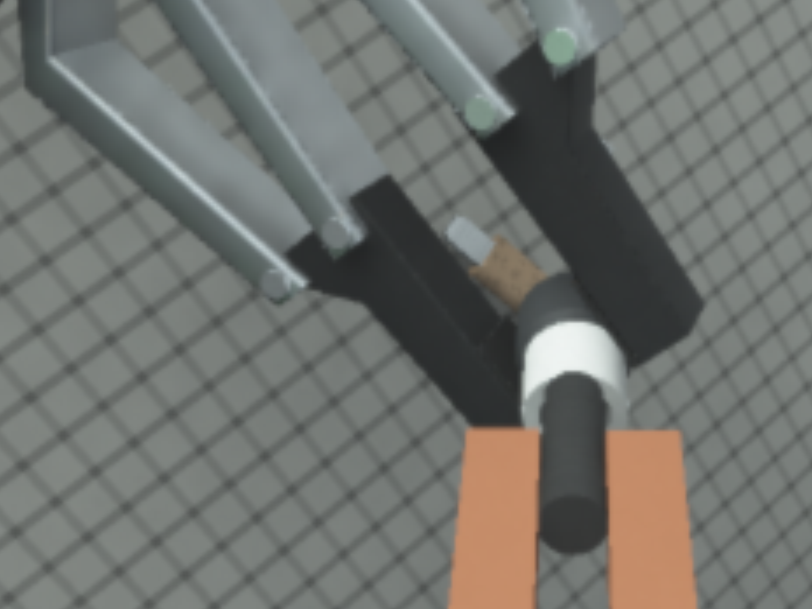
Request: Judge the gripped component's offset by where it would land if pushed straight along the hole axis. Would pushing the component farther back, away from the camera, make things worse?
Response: No
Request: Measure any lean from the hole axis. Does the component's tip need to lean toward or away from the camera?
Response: It needs to lean toward the camera.
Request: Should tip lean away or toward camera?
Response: toward
